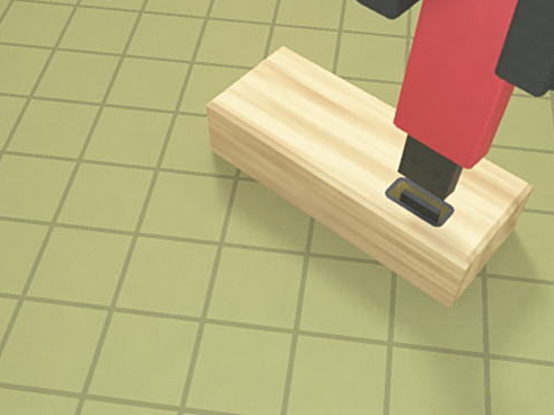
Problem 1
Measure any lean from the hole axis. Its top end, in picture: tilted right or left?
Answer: right
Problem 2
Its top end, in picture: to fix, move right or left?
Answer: left
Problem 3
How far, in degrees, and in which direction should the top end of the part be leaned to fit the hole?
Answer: 2° to the left
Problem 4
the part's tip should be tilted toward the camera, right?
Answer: no
